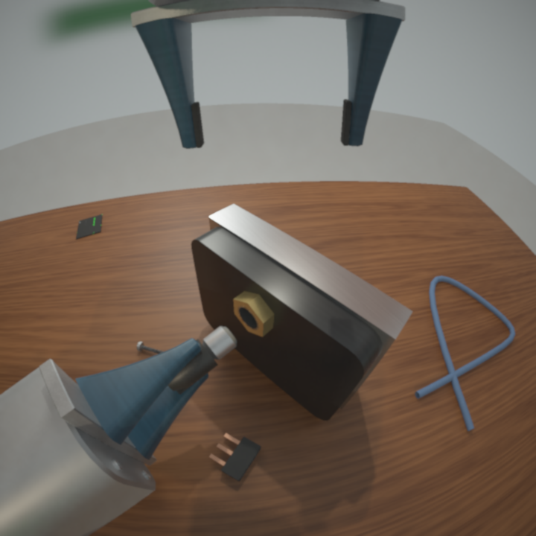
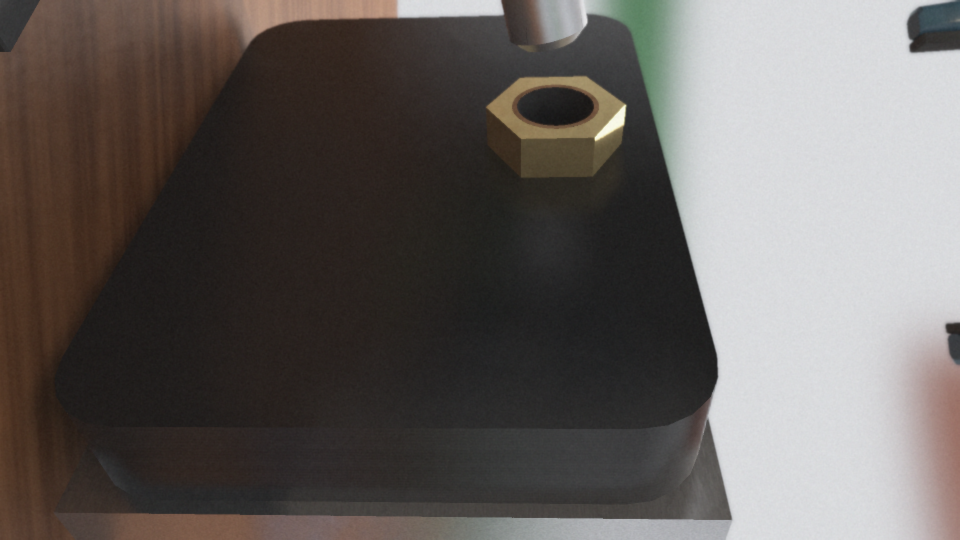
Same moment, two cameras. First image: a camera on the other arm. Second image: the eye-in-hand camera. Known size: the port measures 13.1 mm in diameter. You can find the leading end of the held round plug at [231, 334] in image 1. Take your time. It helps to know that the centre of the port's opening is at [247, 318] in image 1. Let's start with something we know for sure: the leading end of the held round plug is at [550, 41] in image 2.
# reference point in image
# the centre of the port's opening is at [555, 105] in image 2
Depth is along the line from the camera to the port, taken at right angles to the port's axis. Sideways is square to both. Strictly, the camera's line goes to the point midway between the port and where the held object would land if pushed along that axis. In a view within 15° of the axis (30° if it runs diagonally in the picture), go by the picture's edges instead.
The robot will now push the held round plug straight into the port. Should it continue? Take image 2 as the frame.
No. Tilt the held round plug's rear end 12 degrees to the right and 6 degrees toward the viewer, pivoting on its tip. Shift the held round plug 1.2 mm to the right and 0.6 mm away from the viewer. Then slide it straight in.
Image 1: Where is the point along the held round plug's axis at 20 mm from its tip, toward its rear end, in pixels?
[198, 359]
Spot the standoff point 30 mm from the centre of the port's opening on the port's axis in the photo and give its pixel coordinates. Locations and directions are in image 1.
[201, 354]
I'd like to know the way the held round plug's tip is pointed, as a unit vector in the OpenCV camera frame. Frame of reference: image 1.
[0.76, -0.57, 0.30]
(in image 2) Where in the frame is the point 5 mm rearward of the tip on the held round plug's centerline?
[543, 9]
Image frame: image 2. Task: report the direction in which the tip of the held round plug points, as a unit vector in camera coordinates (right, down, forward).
[0.24, 0.80, 0.55]
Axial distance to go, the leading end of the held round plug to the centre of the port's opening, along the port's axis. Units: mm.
11.9 mm
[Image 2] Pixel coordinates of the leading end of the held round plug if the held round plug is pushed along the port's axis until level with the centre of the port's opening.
[548, 107]
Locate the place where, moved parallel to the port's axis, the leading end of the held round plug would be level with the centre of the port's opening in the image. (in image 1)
[248, 320]
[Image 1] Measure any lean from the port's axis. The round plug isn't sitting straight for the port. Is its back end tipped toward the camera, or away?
Away
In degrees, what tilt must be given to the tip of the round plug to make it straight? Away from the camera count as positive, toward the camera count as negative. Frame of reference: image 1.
+14°
